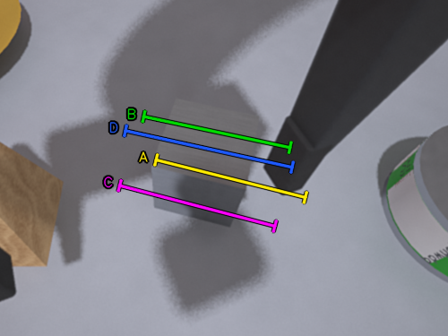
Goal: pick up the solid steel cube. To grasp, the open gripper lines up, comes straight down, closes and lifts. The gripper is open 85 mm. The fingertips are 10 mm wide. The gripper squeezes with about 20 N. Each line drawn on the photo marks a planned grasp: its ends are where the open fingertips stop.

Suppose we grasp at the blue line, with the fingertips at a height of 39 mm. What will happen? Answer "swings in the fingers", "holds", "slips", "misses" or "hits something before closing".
holds
